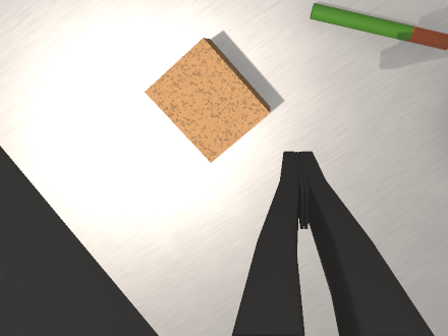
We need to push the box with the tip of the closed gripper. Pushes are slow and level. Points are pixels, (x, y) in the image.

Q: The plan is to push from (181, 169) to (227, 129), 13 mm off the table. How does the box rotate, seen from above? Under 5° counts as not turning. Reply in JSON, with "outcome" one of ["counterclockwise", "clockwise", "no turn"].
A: {"outcome": "counterclockwise"}
